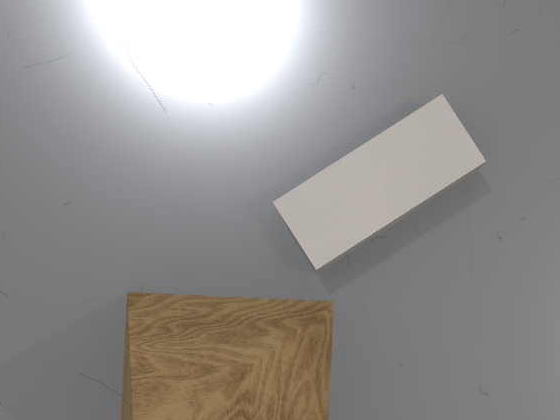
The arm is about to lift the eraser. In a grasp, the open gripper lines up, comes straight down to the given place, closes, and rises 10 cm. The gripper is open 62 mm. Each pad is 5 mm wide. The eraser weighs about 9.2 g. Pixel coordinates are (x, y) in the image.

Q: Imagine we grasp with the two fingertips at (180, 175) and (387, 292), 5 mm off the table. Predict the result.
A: A finger catches its edge, and pushes it aside.
